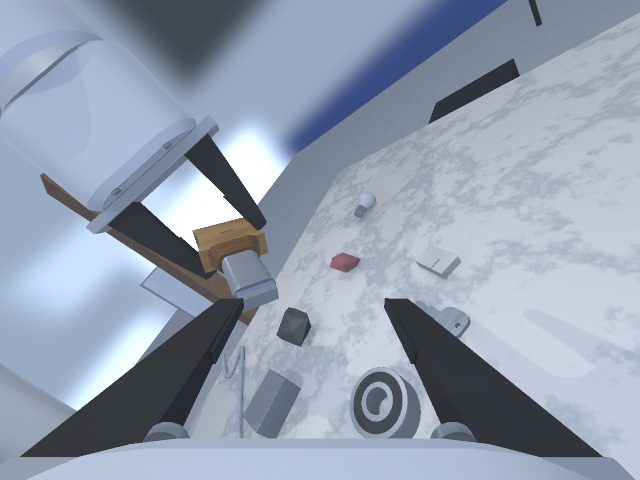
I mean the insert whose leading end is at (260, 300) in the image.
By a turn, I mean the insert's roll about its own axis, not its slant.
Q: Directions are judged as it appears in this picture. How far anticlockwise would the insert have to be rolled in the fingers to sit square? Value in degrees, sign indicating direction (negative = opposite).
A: 31
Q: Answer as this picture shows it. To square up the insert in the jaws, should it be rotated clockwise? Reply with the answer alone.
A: No
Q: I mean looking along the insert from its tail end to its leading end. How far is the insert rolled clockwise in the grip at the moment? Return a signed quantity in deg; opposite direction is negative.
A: -31
